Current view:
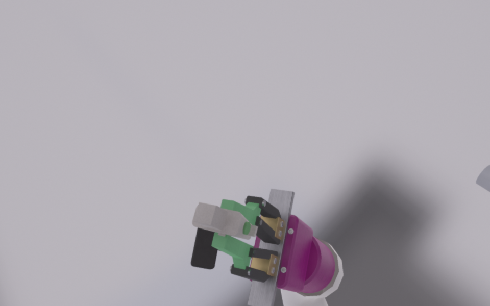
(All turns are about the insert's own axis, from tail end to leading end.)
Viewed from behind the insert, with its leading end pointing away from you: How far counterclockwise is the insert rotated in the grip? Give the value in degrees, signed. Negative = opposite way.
3
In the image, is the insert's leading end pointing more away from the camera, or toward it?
toward
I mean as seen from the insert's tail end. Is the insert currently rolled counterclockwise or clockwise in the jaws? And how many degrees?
counterclockwise, 3 degrees
